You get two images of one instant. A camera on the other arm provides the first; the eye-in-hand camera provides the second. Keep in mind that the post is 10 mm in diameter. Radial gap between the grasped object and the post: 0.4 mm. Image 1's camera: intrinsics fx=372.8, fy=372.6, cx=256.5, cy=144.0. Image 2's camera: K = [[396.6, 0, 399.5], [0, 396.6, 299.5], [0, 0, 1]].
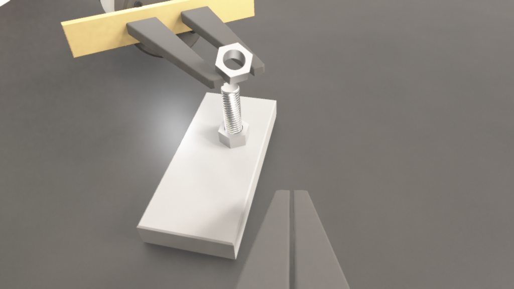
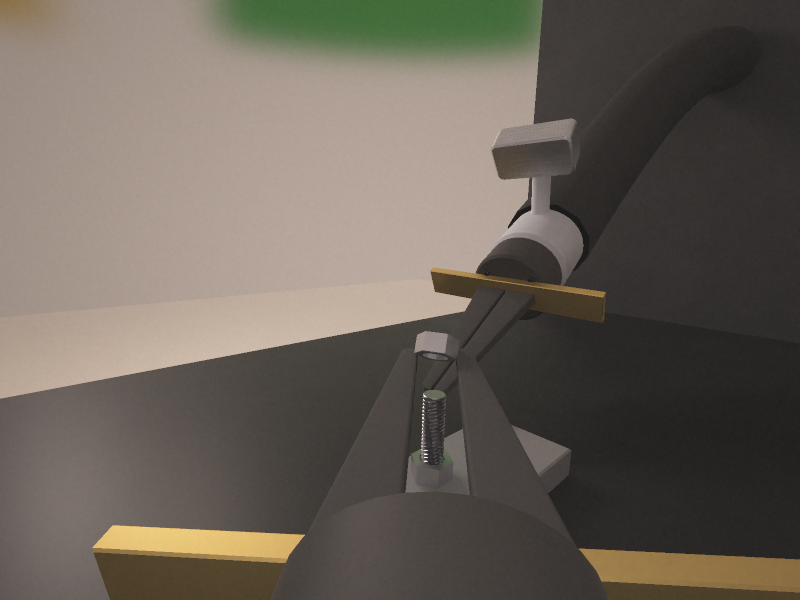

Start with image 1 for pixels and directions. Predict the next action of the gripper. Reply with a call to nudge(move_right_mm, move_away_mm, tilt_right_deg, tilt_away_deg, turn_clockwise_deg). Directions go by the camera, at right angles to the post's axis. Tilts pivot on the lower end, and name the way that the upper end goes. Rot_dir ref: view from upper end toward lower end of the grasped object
nudge(-2.4, 4.8, -5, 30, 0)
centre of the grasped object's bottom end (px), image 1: x=233, y=68
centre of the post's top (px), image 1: x=229, y=86
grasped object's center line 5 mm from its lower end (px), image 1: x=233, y=63
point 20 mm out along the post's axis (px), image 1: x=226, y=53
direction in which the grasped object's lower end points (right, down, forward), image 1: [-0.12, 0.27, 0.95]
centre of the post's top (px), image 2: x=434, y=394
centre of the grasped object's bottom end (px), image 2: x=435, y=356
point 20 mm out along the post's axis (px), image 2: x=436, y=347
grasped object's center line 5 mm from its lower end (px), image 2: x=436, y=345
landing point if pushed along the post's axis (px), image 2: x=433, y=389
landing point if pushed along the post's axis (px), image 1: x=235, y=92

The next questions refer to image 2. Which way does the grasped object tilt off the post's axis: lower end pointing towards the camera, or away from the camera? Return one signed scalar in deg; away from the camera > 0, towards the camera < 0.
-30
